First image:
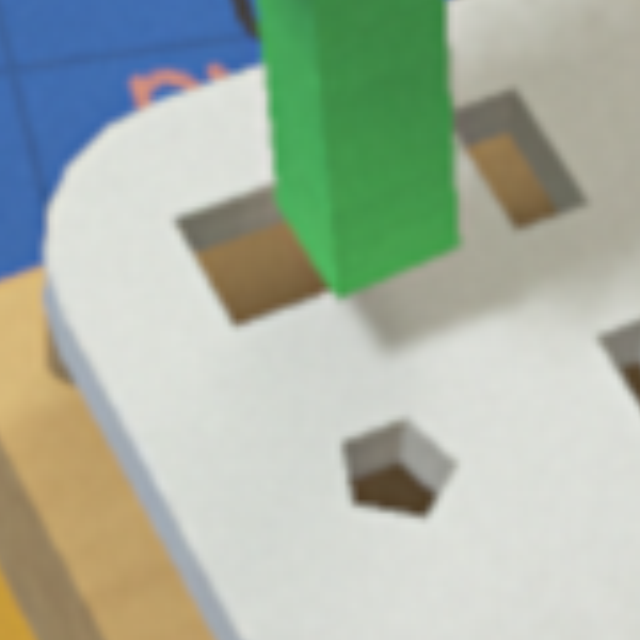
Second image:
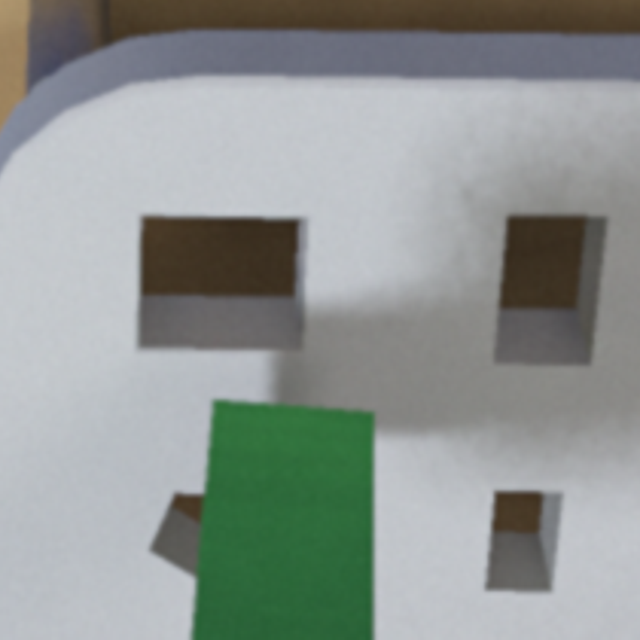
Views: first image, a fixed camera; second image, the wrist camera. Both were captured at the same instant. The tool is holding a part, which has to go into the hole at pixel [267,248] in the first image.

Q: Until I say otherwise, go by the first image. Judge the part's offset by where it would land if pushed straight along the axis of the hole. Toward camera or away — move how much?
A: 3 mm away from the camera.
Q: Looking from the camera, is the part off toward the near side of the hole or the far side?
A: Near side
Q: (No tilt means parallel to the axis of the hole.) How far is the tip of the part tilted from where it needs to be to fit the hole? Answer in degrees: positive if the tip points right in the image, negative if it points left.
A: +7°
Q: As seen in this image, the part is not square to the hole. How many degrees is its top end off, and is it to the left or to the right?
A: 7 degrees, to the left
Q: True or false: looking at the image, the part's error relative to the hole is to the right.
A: True
